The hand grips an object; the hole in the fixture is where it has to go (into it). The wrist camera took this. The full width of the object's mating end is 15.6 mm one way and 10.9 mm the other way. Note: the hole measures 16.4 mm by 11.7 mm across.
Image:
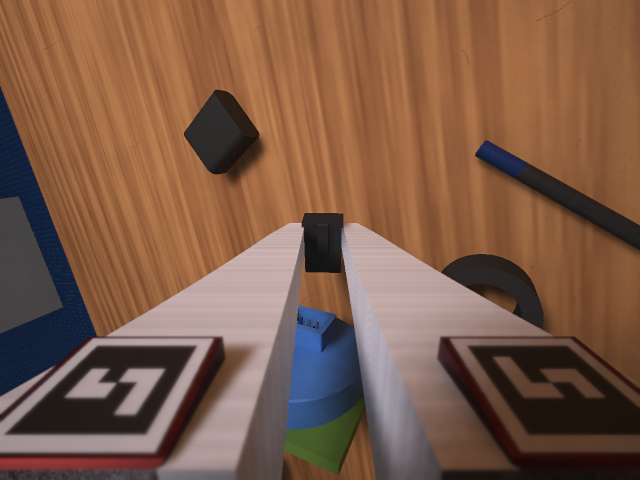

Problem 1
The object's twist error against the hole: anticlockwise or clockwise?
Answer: The twist error is anticlockwise.

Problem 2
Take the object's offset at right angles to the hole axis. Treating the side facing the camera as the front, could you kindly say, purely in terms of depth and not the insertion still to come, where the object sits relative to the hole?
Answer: Behind it

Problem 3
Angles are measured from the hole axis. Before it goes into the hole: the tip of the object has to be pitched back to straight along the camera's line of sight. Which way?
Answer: Toward the lens

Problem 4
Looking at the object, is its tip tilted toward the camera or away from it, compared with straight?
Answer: away

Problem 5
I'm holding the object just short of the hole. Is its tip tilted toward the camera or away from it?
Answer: Away from the camera.

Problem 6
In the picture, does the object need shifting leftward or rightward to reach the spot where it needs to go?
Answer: It needs shifting leftward.

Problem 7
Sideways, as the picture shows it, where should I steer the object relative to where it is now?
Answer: Further left
